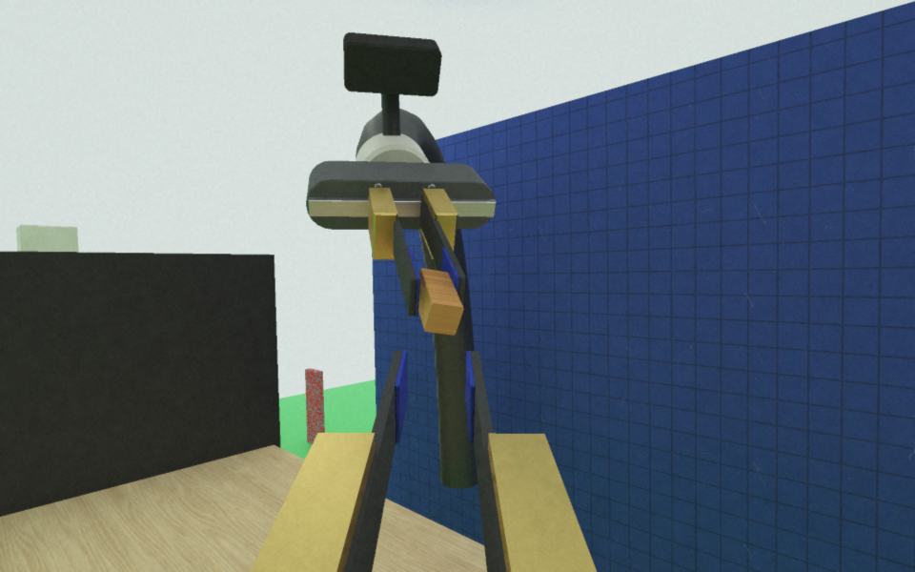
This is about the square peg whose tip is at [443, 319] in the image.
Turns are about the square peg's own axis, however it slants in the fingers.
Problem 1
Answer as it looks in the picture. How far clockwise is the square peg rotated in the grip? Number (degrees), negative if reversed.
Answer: 11
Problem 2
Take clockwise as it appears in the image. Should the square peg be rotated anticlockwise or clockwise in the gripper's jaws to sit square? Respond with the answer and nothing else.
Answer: anticlockwise
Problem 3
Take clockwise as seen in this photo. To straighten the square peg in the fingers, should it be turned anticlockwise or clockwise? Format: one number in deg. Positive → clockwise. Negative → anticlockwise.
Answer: -11
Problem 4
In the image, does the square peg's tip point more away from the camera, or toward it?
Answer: toward
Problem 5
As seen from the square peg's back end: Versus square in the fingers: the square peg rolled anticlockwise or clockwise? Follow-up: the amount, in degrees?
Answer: 11° anticlockwise
